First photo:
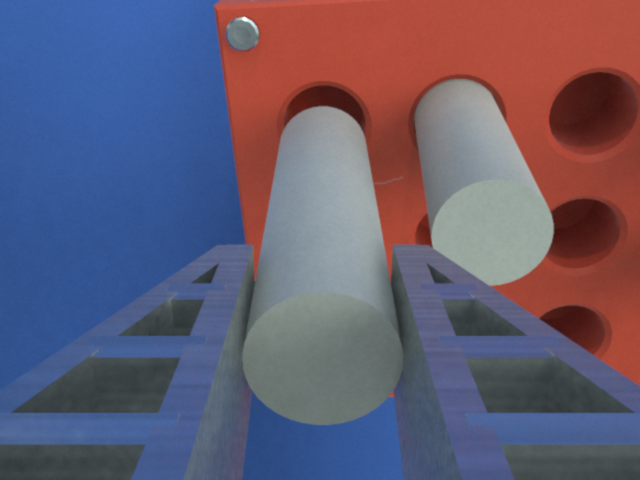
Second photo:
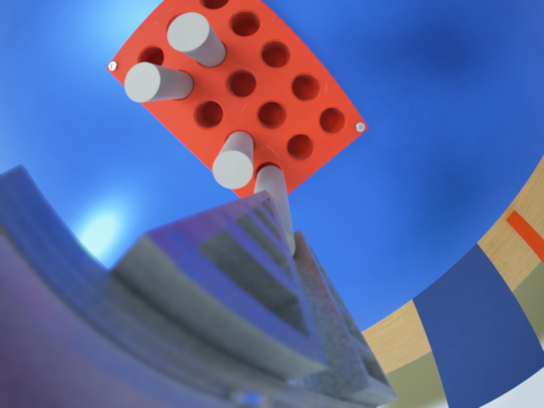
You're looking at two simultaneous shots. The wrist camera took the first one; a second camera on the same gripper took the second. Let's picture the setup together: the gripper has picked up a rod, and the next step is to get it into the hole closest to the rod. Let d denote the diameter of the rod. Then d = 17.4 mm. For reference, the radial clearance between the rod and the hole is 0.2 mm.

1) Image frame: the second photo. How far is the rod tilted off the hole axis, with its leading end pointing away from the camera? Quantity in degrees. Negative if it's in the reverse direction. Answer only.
2.5
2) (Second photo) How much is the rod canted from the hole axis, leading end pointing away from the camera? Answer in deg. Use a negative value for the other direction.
2.5
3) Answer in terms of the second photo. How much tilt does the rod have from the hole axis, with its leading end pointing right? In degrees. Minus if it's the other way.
3.8
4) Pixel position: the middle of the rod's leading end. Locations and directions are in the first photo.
x=322, y=149
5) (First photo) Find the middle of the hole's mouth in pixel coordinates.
x=324, y=128
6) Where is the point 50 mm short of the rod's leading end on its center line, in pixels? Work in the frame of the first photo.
x=322, y=266
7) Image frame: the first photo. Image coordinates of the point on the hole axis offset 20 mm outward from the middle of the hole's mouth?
x=316, y=163
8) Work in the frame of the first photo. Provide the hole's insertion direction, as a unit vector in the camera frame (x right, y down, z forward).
[0.07, -0.47, 0.88]
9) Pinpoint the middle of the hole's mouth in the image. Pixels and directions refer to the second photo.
x=268, y=175
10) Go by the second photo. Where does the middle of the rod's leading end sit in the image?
x=270, y=179
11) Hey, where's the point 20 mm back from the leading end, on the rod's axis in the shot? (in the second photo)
x=270, y=191
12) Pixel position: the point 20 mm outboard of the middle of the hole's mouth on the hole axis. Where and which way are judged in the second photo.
x=271, y=186
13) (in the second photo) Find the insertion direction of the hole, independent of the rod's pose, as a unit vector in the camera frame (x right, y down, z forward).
[-0.07, -0.46, 0.88]
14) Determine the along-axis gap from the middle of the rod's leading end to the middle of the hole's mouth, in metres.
0.010 m
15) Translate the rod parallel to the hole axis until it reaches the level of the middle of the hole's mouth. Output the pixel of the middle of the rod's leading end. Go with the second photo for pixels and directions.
x=269, y=173
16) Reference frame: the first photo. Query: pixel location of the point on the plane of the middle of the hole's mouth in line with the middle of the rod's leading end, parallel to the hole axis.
x=326, y=132
